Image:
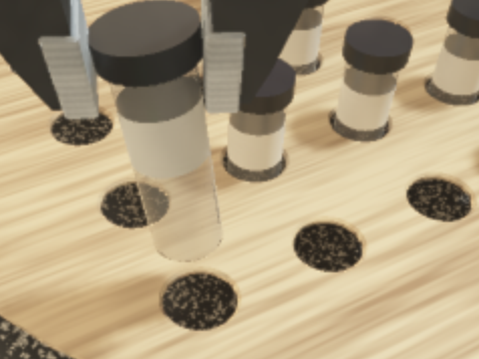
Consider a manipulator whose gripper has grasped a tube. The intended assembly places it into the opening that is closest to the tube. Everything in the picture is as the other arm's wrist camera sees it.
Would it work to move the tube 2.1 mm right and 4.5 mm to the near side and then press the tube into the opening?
No. Tilt the tube's upper end 7° right and 4° to the near side, pivoting on its bottom. Then make that move, and push it straight in.
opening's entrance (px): (200, 297)
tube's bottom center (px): (188, 239)
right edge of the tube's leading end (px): (219, 235)
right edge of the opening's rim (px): (238, 296)
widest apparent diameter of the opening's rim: 76 px
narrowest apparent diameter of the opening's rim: 59 px
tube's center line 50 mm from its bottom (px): (143, 28)
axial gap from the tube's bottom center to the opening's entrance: 17.2 mm
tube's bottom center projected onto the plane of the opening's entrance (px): (191, 285)
